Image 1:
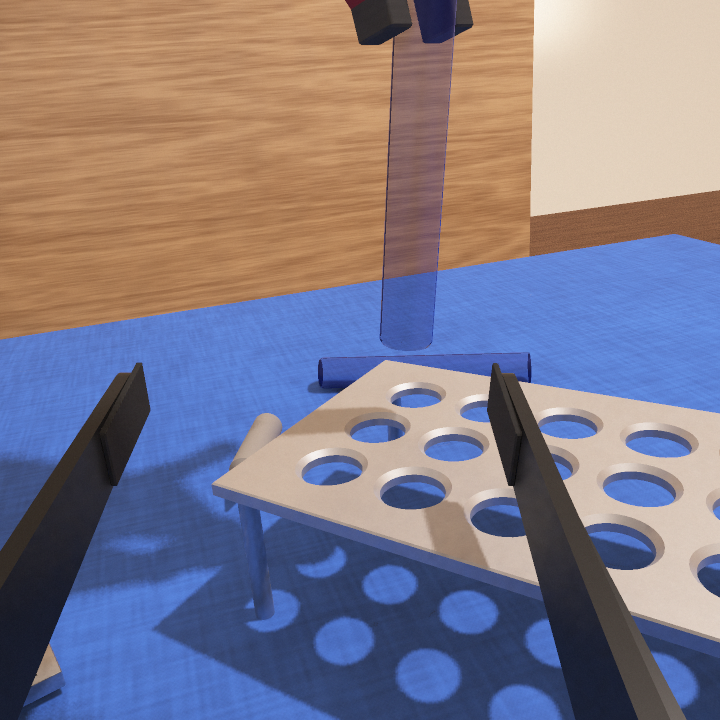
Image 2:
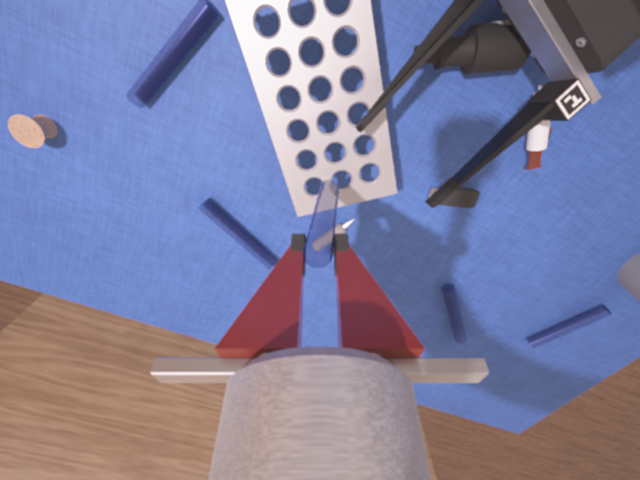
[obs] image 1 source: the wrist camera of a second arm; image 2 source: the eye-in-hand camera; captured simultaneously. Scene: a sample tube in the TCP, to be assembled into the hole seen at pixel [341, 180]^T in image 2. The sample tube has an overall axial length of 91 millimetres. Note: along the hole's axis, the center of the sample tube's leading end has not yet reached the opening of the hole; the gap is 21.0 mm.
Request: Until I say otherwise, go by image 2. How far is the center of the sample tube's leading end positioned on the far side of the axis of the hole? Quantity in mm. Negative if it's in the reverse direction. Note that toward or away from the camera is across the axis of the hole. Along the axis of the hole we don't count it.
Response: -3.6
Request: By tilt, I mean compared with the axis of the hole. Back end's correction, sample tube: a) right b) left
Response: a
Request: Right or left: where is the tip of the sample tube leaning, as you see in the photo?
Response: right
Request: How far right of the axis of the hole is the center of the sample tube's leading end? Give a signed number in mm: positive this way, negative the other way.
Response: -9.8
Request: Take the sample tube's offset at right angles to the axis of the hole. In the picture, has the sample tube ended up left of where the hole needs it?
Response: Yes
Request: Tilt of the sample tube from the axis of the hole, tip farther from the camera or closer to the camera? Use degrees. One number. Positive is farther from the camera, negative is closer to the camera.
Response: 4
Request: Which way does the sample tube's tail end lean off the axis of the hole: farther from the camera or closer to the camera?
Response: Closer
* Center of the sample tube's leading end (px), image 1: (405, 343)
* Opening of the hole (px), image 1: (377, 426)
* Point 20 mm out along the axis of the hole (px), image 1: (372, 356)
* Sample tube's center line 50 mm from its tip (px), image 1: (417, 142)
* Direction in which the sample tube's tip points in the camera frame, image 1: [-0.03, 0.94, 0.35]
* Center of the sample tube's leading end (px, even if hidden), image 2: (329, 188)
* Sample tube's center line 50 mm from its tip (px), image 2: (324, 217)
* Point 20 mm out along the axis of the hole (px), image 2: (343, 190)
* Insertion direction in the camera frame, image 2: [-0.01, -0.53, 0.85]
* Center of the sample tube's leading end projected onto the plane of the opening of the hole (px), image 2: (328, 178)
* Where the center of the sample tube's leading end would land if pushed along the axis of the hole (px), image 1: (409, 415)
